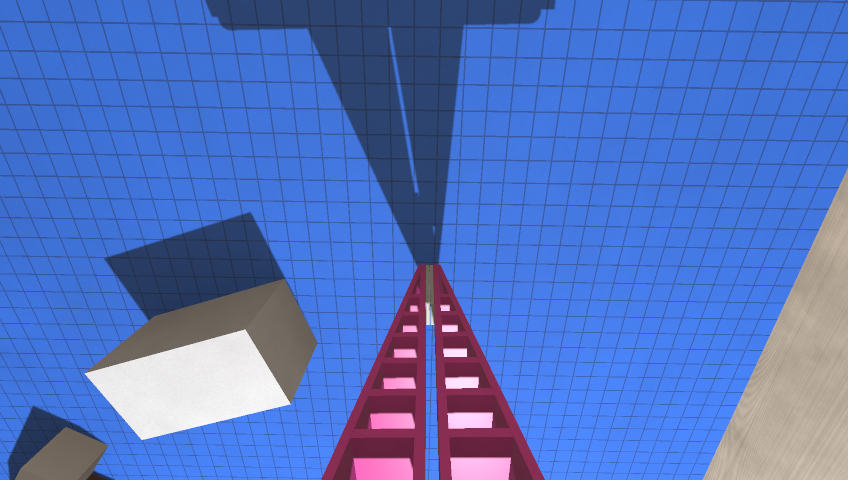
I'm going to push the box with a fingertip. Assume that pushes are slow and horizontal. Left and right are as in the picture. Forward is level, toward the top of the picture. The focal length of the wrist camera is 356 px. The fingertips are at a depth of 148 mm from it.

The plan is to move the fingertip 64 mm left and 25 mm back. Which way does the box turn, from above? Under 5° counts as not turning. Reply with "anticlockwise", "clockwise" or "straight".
straight

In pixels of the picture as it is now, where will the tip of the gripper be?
[285, 323]

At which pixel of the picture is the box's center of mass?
[216, 356]

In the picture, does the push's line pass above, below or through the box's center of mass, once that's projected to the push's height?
Through it
